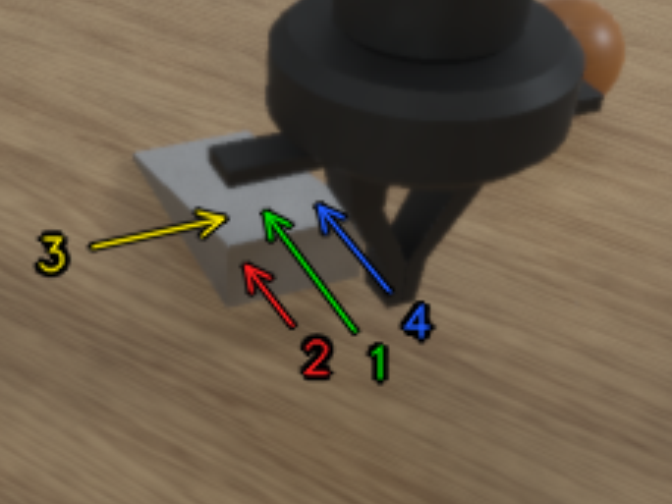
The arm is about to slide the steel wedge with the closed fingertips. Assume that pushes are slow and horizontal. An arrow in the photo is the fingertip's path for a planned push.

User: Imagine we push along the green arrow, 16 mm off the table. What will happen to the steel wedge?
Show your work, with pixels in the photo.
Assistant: The push goes from [354, 331] to [266, 213].
In the photo, it goes mostly up.
The center of mass is at [252, 213]. Projected to the push's height, it's at [253, 195].
The push's line passes through the center of mass.
Pushing up, through the center of mass, slides it with almost no turn.
Answer: It slides along with almost no turn.
